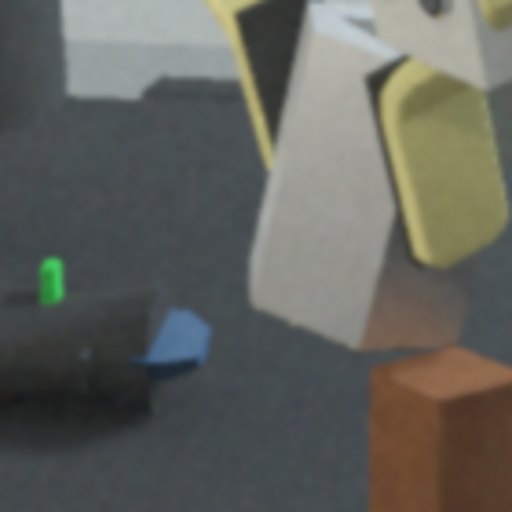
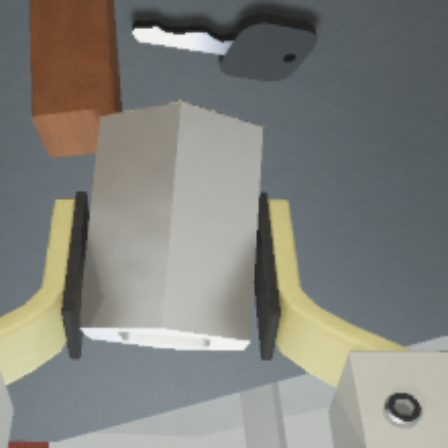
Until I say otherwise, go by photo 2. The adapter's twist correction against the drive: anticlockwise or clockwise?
The twist correction is anticlockwise.

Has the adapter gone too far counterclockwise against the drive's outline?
No

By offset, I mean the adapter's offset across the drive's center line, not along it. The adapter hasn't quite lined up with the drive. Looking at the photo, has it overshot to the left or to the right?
It has overshot to the right.

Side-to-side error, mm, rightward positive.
15.6 mm

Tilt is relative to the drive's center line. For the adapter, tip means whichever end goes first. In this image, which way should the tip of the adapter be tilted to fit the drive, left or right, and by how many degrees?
Left, 9 degrees

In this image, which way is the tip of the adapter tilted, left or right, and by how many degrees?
Right, 9 degrees

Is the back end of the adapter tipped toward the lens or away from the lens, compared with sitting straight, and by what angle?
Away from the lens, 9°

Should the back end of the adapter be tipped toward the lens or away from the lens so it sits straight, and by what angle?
Toward the lens, 9°

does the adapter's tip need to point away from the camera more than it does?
yes

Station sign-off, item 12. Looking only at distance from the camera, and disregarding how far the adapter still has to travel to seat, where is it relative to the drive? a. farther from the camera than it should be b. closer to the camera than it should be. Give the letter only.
b

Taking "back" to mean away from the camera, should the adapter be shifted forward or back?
back
